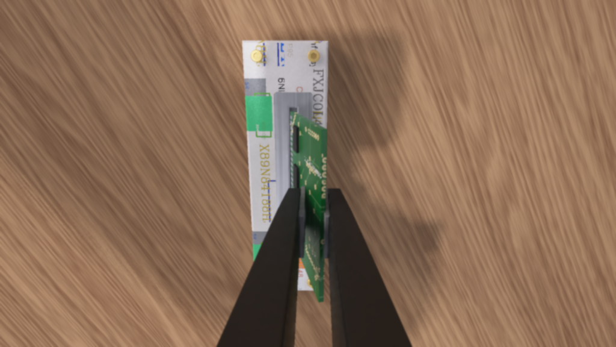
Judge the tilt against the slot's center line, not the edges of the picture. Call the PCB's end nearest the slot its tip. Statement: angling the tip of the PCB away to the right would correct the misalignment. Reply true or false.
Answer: true
